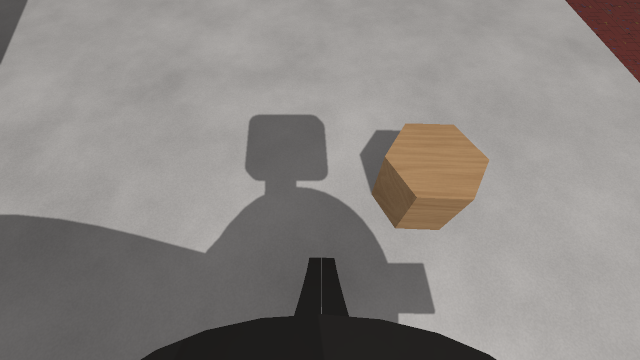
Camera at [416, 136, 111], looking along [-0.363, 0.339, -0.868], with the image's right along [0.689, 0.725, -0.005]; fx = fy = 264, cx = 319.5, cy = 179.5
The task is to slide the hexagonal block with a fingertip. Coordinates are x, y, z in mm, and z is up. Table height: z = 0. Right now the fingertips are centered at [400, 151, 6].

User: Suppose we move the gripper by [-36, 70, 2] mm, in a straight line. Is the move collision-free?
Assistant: No
